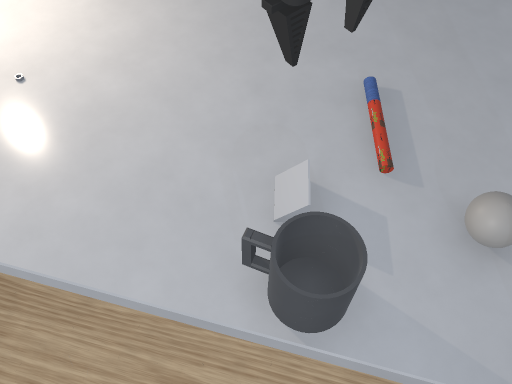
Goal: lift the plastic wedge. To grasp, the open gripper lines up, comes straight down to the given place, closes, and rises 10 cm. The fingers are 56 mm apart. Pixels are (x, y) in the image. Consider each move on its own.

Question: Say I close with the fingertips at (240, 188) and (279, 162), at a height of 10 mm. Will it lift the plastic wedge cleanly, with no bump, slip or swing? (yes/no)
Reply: no

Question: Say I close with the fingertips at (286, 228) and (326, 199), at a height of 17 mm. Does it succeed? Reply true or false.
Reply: false

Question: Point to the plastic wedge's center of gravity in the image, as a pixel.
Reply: (296, 193)
